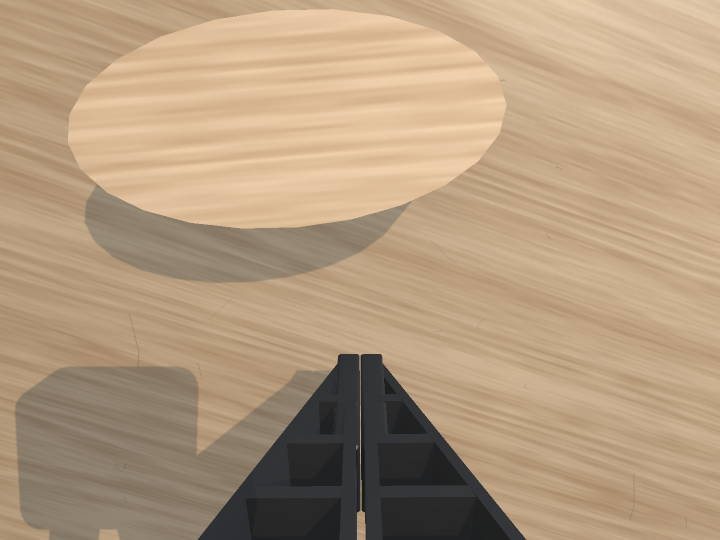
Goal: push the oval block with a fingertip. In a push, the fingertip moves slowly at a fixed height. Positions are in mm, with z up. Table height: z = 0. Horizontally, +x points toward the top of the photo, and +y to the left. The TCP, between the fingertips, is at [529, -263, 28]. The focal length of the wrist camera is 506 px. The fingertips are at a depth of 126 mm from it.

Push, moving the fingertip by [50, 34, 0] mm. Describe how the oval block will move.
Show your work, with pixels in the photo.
The push goes from [360, 383] to [210, 178].
In the photo, it goes mostly up.
The center of mass is at [296, 128]. Projected to the push's height, it's at [291, 126].
The push's line passes left of the center of mass.
Pushing up, left of the center of mass, turns it clockwise.
Answer: It slides, and turns clockwise by about 25° (seen from above).
